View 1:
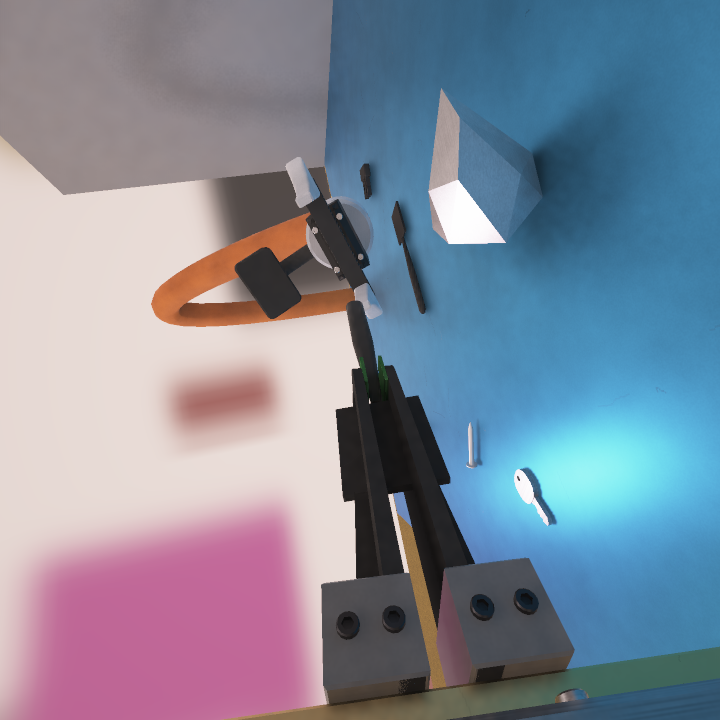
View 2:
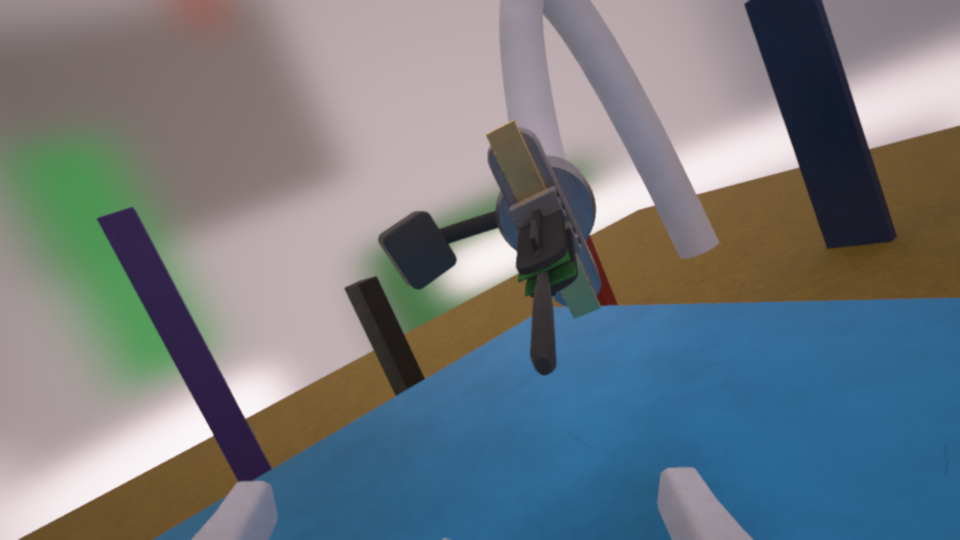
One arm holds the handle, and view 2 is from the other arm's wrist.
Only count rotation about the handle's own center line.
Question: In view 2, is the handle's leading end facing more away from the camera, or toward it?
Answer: toward
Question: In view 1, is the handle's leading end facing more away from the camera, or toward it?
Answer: away
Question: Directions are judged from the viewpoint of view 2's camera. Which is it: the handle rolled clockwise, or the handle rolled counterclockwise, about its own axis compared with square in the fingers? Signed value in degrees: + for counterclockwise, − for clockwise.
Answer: -5
